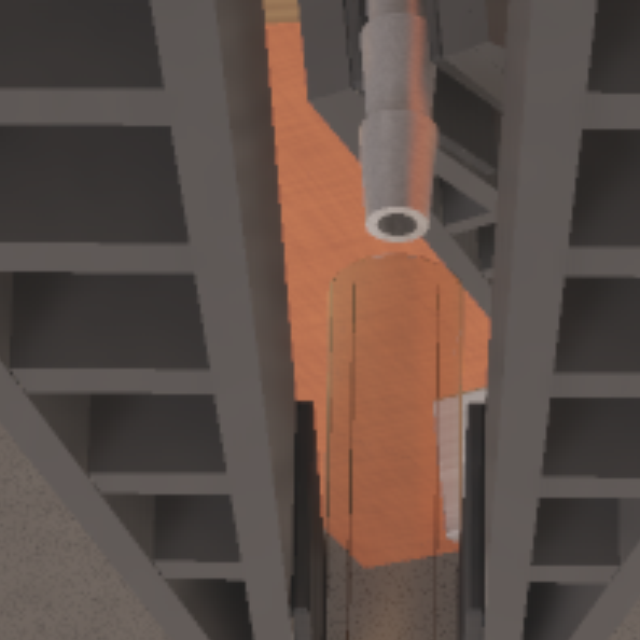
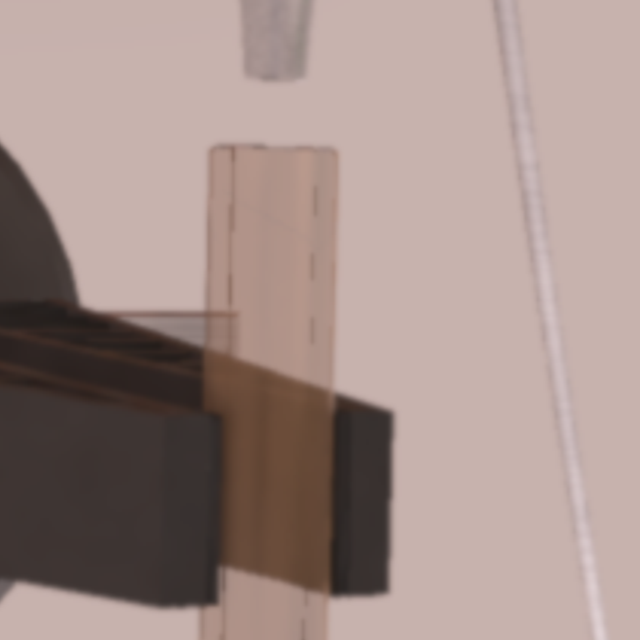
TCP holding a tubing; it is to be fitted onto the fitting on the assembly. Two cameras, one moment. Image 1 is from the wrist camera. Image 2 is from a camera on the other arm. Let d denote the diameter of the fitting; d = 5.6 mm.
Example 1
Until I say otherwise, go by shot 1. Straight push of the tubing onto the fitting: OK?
Yes. It's lined up and straight, so push it straight on.
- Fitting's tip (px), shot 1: (397, 224)
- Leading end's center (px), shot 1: (396, 288)
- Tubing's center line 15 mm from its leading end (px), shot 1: (393, 491)
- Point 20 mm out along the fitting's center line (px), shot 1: (393, 494)
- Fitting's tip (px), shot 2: (275, 79)
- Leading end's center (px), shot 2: (274, 147)
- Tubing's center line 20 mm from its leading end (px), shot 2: (267, 428)
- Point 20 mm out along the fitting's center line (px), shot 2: (269, 361)
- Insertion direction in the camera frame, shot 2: [0.02, -1.00, -0.06]
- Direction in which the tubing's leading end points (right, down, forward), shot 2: [0.02, -1.00, -0.06]
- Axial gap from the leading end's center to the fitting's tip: 4.8 mm
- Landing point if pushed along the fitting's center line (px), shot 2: (275, 79)
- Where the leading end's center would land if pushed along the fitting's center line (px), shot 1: (397, 224)
